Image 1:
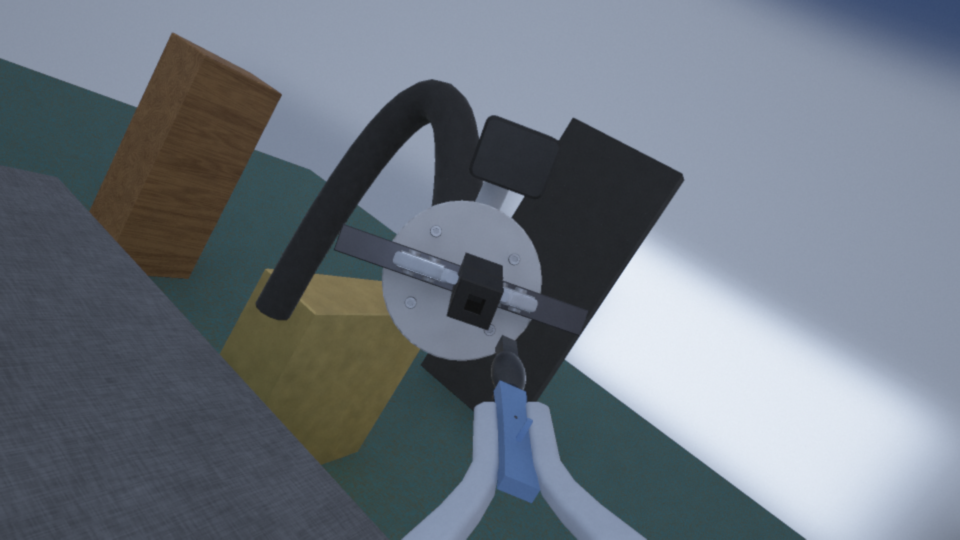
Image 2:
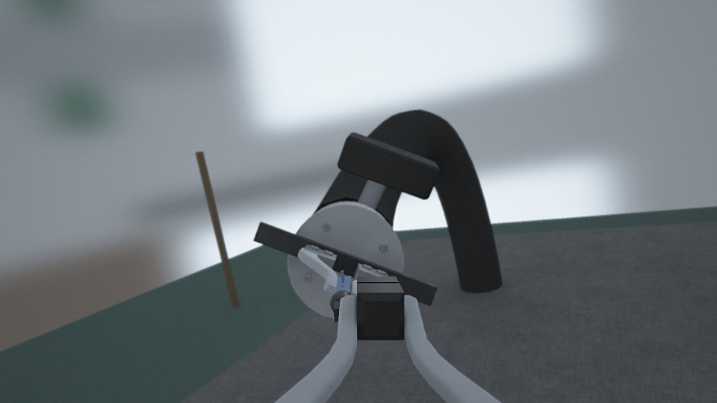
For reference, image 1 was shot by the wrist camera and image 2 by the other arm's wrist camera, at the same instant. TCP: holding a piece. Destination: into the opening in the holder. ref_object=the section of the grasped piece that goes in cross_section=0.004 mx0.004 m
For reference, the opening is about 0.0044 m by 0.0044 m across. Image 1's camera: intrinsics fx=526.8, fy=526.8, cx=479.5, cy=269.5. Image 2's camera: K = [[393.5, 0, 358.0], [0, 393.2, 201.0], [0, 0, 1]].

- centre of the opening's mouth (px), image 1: (474, 304)
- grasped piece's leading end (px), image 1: (505, 343)
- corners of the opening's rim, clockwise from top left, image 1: (469, 294), (485, 300), (479, 315), (463, 309)
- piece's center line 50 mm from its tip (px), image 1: (517, 477)
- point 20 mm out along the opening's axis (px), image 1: (471, 339)
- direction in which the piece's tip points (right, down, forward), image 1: [0.01, -0.31, 0.95]
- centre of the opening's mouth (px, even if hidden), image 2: (376, 295)
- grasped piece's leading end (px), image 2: (340, 315)
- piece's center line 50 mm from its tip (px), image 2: (343, 281)
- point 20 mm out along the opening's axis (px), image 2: (373, 282)
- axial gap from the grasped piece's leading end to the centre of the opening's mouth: 2.2 mm
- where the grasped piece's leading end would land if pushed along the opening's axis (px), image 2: (340, 317)
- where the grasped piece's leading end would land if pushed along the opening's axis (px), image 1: (505, 340)
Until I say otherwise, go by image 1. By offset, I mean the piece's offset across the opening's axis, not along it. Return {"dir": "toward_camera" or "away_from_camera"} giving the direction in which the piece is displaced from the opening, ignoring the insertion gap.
{"dir": "away_from_camera"}
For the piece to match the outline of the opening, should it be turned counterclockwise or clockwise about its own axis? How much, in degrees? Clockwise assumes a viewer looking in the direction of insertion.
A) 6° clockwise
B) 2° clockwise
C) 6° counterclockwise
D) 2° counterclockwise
C
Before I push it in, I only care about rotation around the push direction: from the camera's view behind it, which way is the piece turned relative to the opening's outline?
Clockwise
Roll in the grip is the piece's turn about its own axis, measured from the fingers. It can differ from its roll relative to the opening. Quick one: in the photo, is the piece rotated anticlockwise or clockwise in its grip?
It's rotated clockwise in its grip.
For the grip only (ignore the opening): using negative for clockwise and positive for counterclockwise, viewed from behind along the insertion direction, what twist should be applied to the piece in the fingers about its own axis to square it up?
26°
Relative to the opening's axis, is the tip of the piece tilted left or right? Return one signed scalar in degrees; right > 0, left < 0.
-1
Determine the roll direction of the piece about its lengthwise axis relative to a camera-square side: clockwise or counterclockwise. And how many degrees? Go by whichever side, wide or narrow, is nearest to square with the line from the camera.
clockwise, 32°
